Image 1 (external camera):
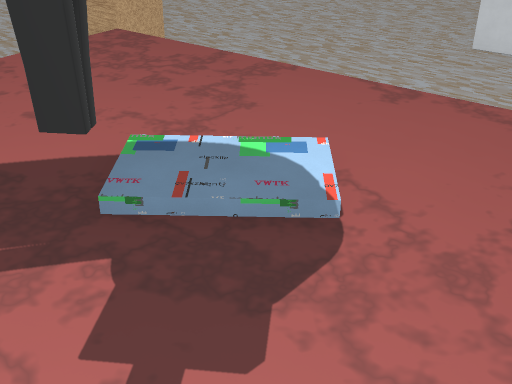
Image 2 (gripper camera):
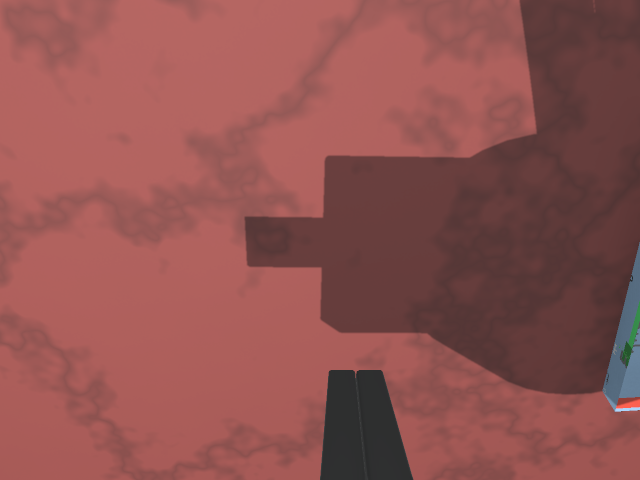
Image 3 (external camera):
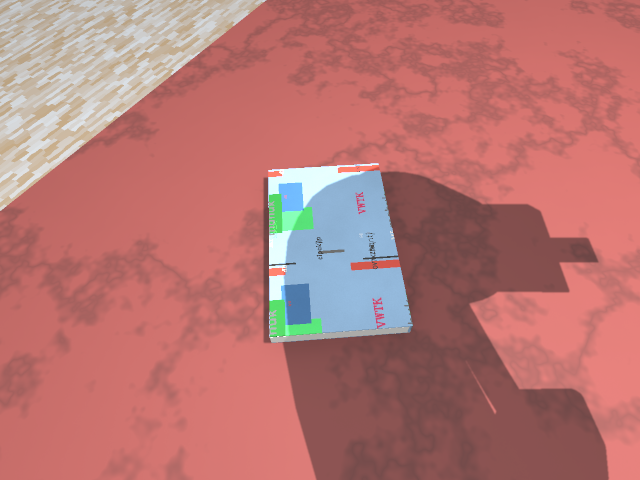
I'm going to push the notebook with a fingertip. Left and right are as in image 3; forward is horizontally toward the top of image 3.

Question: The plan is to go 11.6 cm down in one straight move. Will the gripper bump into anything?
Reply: Yes.
